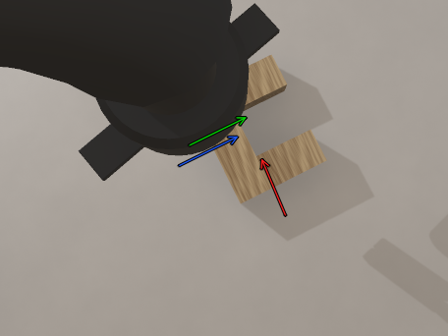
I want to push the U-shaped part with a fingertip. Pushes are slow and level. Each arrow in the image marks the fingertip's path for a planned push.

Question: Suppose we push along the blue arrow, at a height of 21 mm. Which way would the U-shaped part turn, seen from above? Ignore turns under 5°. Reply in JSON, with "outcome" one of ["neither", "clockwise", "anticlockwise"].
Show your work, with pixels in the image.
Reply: The push goes from (179, 165) to (237, 137).
In the image, it goes mostly right.
The center of mass is at (250, 132).
The push's line passes through the center of mass.
Pushing right, through the center of mass, slides it with almost no turn.
Answer: {"outcome": "neither"}
